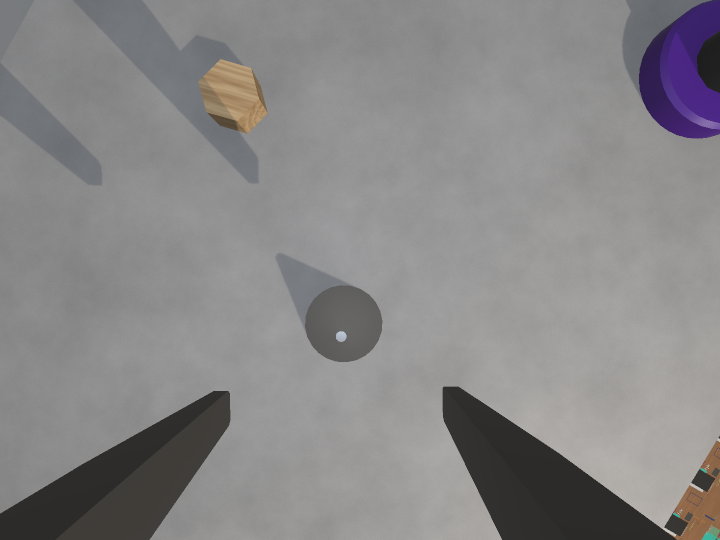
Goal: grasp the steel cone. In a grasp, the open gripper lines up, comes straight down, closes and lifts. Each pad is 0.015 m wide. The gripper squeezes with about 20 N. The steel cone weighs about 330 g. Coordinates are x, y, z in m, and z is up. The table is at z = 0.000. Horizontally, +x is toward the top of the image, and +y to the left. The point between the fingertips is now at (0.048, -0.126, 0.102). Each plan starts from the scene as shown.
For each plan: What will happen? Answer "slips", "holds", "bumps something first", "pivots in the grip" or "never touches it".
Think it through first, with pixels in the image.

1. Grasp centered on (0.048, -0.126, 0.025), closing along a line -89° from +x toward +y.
Open fingertips: (273, 356) and (413, 354)
Their height above the table: 0.025 m
Way in: clear.
The fingers overlap it by 0.008 m from their tips.
They meet a corner or a slope.
That's too steep for friction to hold.
Answer: slips

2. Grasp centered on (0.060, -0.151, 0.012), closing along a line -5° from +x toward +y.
Open fingertips: (372, 397) and (384, 266)
Their height above the table: 0.012 m
Way in: clear.
The fingers overlap it by 0.006 m from their tips.
They meet a corner or a slope.
That's too steep for friction to hold.
Answer: slips
